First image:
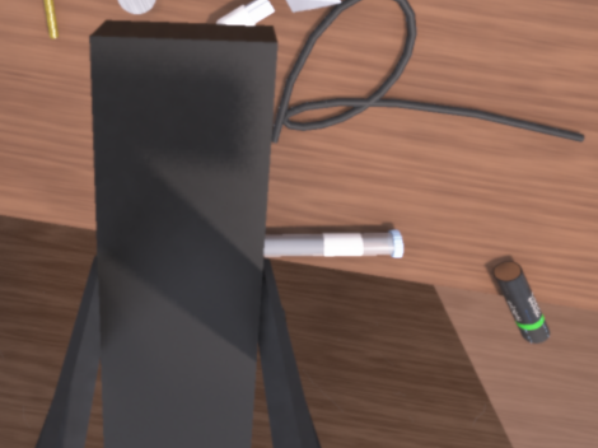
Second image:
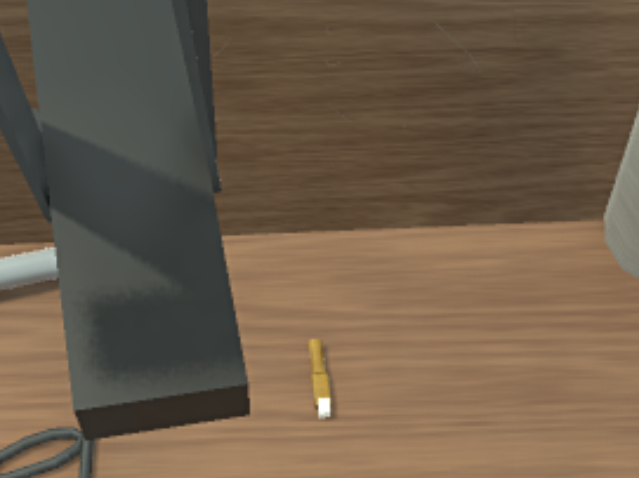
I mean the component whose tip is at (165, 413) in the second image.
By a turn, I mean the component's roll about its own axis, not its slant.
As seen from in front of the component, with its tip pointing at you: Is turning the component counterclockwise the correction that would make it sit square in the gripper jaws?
yes

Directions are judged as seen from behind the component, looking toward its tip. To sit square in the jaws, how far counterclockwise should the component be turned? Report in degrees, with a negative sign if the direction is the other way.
-4

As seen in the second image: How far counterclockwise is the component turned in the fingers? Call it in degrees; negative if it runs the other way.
-4

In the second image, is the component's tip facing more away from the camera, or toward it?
toward

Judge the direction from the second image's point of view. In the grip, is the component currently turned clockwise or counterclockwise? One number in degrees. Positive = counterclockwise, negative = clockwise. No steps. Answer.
-4
